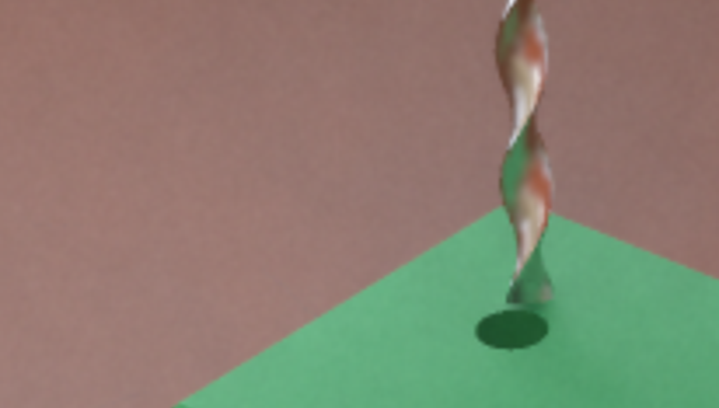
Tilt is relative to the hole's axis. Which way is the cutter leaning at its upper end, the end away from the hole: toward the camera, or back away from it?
Back away from it
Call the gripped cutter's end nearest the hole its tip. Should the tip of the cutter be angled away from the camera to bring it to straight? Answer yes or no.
yes
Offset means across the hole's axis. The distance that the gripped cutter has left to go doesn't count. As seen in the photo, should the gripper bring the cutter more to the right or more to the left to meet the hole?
It should bring it more to the left.
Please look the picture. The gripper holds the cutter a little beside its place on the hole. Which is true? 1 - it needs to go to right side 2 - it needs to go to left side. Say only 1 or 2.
2
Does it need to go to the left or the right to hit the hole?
left
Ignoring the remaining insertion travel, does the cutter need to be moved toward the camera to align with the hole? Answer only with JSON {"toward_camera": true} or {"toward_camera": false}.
{"toward_camera": true}
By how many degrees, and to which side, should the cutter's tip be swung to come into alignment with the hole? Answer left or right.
3 degrees, right
